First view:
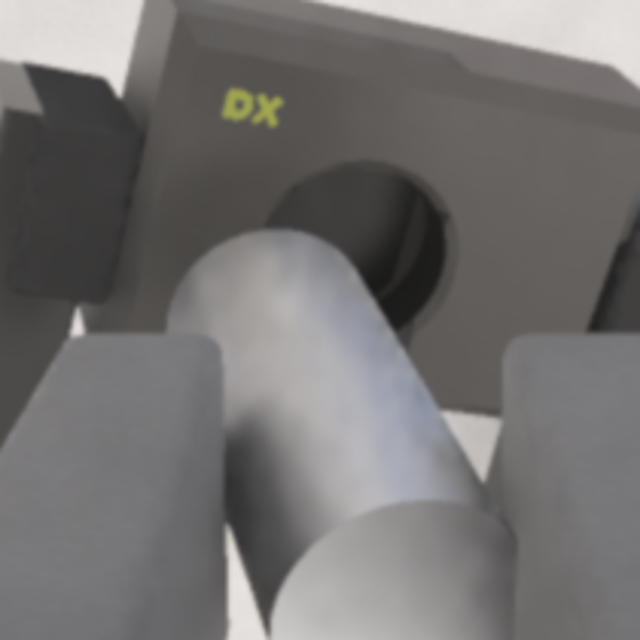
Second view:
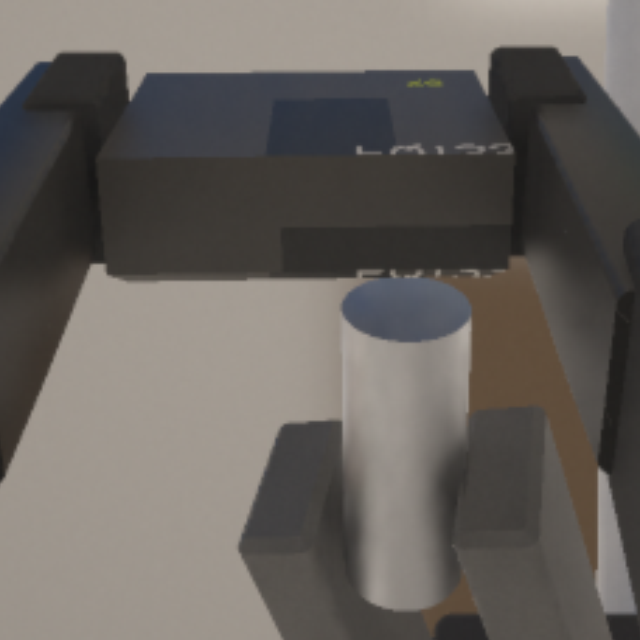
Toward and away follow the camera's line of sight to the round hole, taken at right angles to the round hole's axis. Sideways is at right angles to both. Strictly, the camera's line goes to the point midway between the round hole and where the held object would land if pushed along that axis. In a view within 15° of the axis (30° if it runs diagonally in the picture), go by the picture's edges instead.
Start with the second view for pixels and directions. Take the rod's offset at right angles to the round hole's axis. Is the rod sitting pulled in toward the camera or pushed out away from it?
Pulled in toward the camera, 2.4 mm.
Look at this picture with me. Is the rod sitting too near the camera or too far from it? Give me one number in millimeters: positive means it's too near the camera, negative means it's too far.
+2.4 mm
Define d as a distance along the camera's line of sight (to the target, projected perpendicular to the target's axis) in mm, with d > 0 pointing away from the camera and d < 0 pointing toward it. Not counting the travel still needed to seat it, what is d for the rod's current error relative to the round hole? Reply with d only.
-2.4
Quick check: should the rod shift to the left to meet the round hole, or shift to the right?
It should shift to the left.
